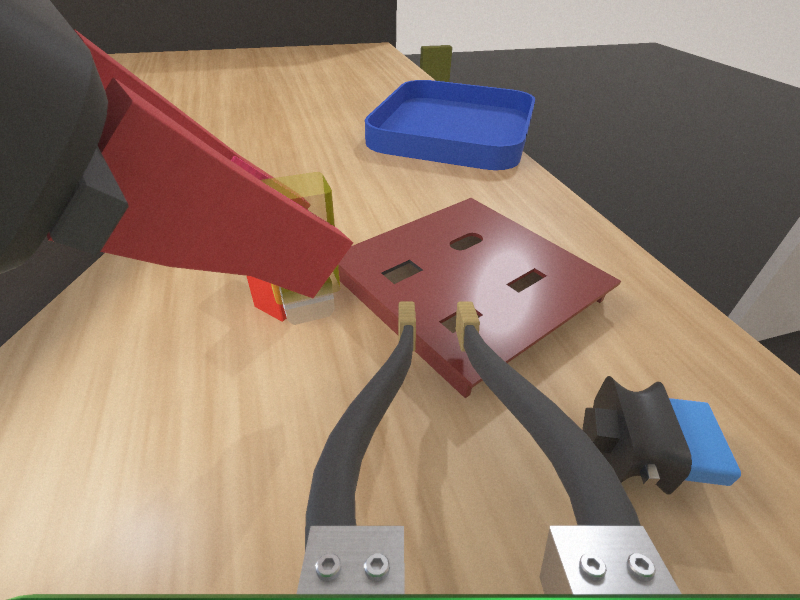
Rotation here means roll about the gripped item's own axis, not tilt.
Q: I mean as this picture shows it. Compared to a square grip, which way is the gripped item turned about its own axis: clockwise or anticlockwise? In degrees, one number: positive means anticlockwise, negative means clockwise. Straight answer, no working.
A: -14

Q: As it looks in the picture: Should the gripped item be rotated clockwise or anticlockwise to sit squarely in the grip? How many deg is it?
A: anticlockwise, 14°

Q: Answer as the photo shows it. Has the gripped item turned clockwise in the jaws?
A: yes

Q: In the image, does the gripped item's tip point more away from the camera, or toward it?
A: away

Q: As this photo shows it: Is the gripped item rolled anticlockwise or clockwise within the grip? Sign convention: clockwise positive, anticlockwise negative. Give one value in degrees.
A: 14
